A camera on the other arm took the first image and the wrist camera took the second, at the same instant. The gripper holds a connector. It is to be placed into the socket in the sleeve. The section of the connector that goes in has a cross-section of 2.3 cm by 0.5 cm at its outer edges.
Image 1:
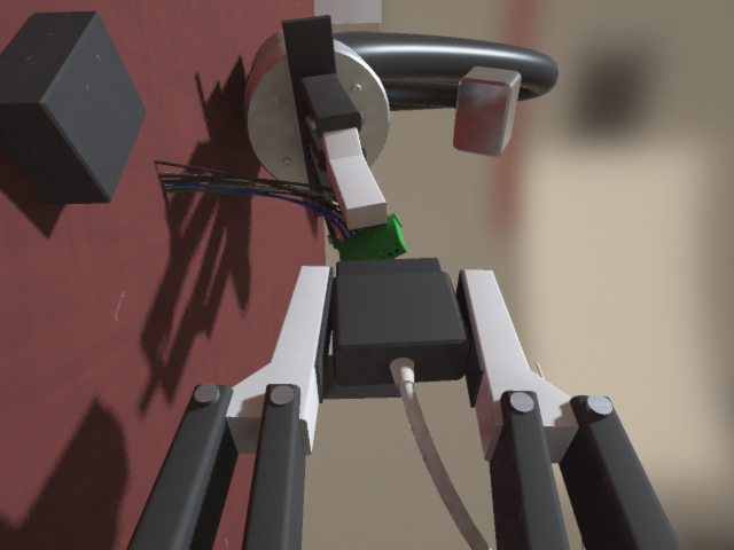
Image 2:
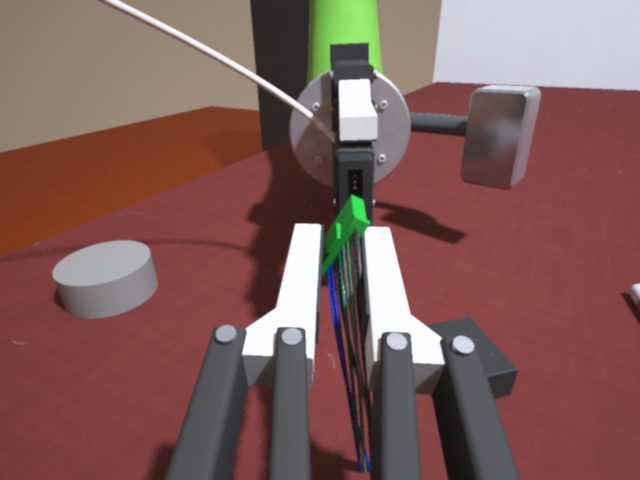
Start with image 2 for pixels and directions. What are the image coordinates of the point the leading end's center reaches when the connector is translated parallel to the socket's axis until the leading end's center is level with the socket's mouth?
(340, 205)
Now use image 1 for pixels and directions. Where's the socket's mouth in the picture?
(386, 275)
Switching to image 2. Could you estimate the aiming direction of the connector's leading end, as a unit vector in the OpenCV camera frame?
[0.02, -0.56, 0.83]
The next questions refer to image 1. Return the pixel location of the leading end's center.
(374, 263)
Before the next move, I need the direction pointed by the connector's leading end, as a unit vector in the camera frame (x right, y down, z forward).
[0.11, 0.64, -0.76]
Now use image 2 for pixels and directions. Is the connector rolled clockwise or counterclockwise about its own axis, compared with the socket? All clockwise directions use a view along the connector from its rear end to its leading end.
Clockwise
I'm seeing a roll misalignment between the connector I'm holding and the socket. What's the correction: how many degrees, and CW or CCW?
30° CCW
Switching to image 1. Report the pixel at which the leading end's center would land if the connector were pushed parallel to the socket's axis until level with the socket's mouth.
(377, 289)
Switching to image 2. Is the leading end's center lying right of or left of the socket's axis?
Left
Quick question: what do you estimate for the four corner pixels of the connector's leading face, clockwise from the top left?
(351, 194), (364, 200), (331, 248), (319, 243)
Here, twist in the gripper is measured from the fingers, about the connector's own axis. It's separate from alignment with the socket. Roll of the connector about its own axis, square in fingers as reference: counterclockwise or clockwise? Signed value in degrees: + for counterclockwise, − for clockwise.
-26
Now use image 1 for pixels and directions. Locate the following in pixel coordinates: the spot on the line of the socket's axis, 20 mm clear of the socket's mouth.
(380, 238)
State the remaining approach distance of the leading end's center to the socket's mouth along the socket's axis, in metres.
0.0136 m
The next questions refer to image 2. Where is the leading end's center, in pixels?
(341, 222)
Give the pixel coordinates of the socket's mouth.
(355, 198)
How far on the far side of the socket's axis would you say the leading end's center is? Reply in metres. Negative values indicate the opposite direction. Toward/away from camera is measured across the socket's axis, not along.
0.0024
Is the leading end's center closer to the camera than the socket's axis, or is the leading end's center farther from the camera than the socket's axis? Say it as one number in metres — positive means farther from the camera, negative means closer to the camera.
0.0024
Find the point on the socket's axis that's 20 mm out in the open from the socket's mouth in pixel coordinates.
(357, 224)
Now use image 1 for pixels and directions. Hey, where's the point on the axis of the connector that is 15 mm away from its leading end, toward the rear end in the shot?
(368, 237)
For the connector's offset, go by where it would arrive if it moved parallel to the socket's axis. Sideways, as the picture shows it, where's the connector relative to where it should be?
Too far left
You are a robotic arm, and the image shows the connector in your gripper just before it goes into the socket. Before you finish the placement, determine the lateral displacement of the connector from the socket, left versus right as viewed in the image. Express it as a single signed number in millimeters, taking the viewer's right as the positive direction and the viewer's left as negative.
-3.4 mm
